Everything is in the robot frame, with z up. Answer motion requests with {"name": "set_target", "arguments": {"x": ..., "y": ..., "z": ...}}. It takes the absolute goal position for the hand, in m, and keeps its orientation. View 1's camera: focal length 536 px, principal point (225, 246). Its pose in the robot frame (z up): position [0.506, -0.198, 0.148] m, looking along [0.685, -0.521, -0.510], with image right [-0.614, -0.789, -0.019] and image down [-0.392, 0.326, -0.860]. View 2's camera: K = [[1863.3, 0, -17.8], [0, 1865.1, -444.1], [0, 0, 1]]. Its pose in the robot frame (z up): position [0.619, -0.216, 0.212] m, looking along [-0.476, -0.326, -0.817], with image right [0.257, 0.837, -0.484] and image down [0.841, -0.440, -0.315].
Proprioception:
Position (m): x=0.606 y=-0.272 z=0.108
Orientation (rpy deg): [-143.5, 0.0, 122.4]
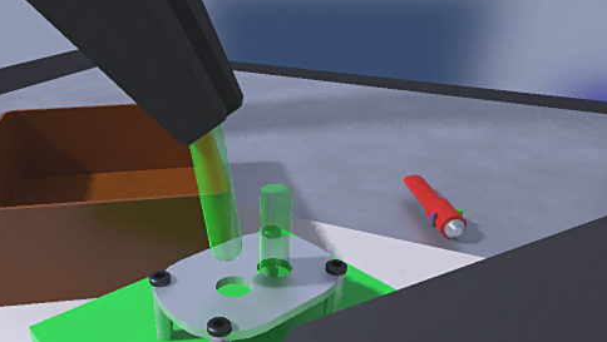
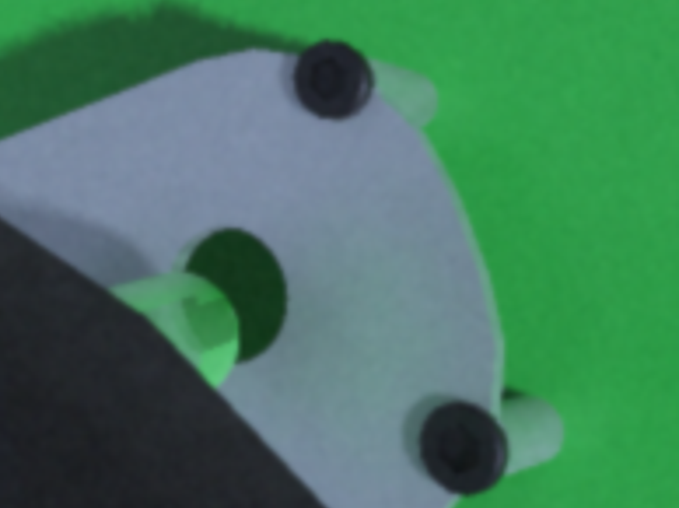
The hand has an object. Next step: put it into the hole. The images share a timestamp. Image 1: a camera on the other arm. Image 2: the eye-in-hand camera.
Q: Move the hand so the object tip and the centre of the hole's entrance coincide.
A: {"name": "set_target", "arguments": {"x": 0.604, "y": -0.272, "z": 0.100}}
